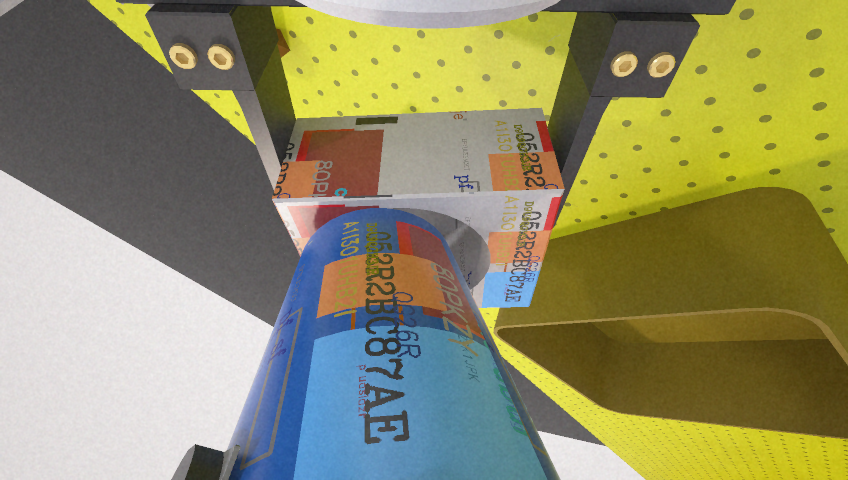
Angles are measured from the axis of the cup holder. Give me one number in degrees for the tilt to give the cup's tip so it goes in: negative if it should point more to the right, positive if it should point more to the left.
-5.7°
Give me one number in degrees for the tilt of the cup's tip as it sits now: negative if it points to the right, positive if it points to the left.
+5.7°
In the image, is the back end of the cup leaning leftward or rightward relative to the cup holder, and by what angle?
Rightward, 5.7°
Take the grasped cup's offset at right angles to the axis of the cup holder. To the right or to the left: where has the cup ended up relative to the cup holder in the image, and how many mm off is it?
To the left, 8 mm
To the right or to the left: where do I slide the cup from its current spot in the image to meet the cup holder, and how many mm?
To the right, 8 mm
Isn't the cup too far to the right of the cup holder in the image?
No
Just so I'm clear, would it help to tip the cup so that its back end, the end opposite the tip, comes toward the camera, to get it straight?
No
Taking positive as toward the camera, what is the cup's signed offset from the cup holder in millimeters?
+5 mm
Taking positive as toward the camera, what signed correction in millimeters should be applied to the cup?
-5 mm
